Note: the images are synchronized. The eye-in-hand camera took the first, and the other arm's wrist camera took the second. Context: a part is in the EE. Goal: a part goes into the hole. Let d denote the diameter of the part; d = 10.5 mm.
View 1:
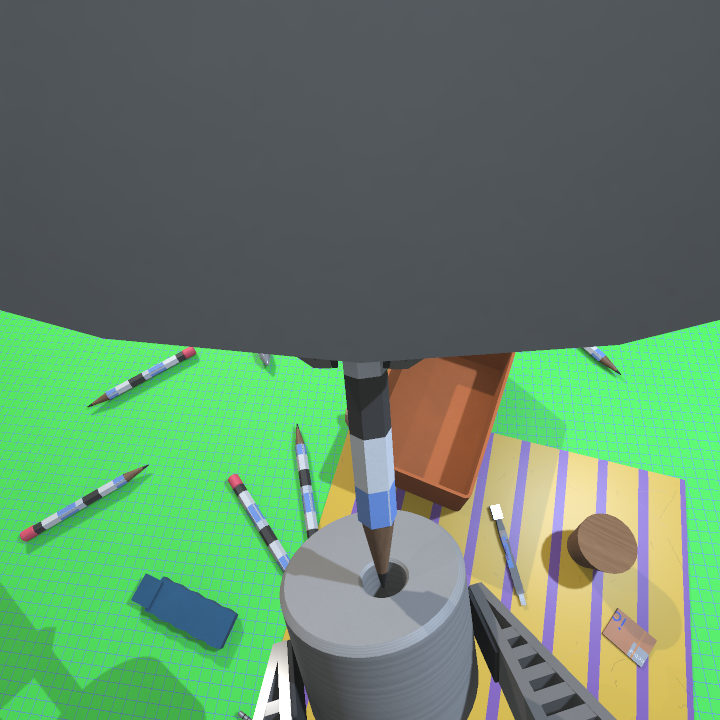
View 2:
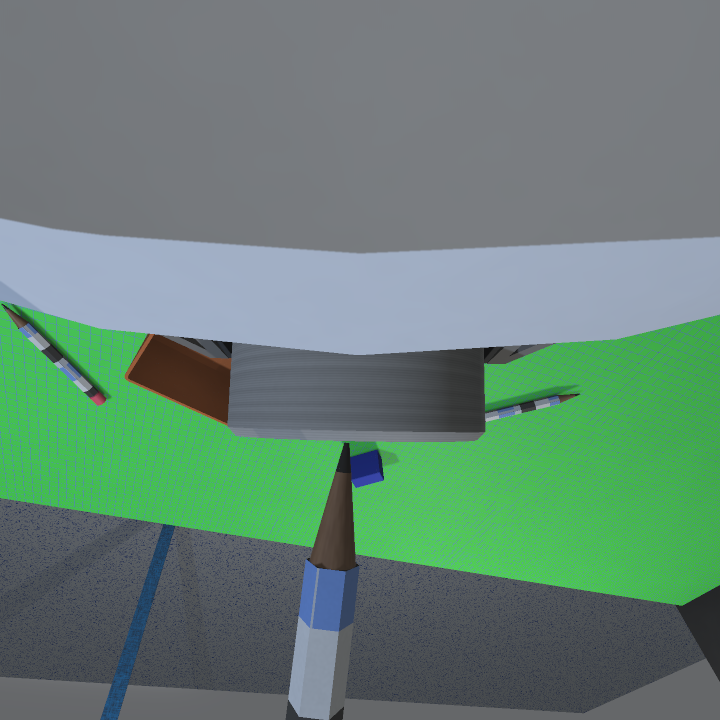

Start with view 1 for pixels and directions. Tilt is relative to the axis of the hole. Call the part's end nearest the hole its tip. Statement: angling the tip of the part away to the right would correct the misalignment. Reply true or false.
true

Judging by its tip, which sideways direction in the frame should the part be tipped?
Right

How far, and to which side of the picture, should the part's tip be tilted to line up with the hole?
5.5° to the right

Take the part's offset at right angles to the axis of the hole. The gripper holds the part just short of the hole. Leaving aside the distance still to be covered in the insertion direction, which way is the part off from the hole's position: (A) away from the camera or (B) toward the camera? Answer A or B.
B

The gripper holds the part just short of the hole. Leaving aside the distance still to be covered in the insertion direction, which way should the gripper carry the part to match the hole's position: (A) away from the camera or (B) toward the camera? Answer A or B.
A

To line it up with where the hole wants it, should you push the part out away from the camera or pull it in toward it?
Push out
